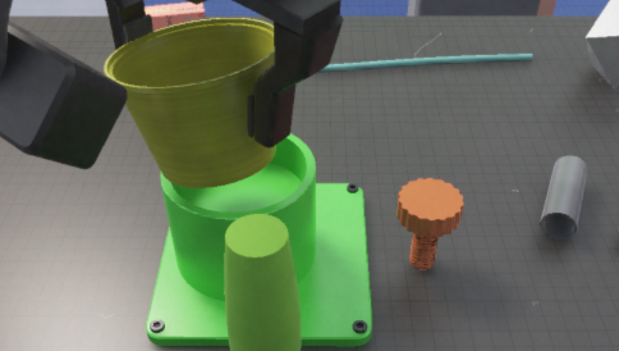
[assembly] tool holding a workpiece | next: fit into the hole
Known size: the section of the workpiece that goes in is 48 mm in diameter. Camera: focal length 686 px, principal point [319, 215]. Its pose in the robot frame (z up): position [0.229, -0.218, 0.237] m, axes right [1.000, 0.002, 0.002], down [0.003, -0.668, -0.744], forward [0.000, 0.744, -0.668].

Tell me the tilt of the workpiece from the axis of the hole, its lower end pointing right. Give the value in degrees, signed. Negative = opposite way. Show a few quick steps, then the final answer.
Lower end at [218, 156]
30 mm back along its center line: [202, 89]
If it were straight, that would be at [211, 93]
The difference has a component of 8.0 px left
At about 2.62 px/mm, that's 8.0 / 2.62 = 3.1 mm
Its tail end leans asin(3.1 / 30) = 6° that way, so its lower end points right
Answer: 6

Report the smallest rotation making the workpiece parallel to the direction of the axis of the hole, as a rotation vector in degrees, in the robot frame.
[7, 7, 0]

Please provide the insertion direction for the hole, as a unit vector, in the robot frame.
[0.00, 0.00, -1.00]

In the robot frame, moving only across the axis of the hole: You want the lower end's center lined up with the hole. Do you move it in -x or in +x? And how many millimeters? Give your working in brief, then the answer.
Move right ≈ 7.7 mm, along [0.99, 0.16, 0.00]
Move away from the camera ≈ 4.1 mm, along [-0.16, 0.99, 0.00]
x: 7.7 × 0.99 + 4.1 × -0.16 = 7.0 mm
Answer: 7.0 mm +x

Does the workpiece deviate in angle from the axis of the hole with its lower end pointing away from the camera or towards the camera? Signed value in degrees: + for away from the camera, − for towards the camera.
-8

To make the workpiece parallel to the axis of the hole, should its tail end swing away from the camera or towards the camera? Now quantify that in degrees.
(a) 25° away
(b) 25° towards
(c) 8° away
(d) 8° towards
d

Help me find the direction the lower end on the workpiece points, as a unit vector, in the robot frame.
[0.12, -0.12, -0.99]

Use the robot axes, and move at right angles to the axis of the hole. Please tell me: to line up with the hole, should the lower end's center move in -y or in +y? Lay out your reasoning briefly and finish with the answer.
Move right ≈ 7.7 mm, along [0.99, 0.16, 0.00]
Move away from the camera ≈ 4.1 mm, along [-0.16, 0.99, 0.00]
y: 7.7 × 0.16 + 4.1 × 0.99 = 5.3 mm
Answer: +y

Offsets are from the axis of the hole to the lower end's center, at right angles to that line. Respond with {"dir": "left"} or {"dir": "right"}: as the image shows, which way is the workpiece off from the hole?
{"dir": "left"}

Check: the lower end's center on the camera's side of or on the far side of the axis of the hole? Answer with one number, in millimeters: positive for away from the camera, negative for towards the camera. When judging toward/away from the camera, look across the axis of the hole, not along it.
-4.1

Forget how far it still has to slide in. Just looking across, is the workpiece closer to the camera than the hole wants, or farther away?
closer

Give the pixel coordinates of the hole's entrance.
[238, 166]

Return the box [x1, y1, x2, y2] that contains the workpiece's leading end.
[160, 128, 275, 188]

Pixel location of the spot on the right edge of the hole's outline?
[306, 160]

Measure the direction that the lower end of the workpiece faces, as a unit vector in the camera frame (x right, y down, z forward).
[0.12, 0.81, 0.57]

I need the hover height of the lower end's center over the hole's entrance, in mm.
9.7

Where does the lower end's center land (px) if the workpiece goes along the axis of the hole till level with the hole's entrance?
[220, 174]

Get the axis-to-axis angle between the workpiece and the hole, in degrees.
10
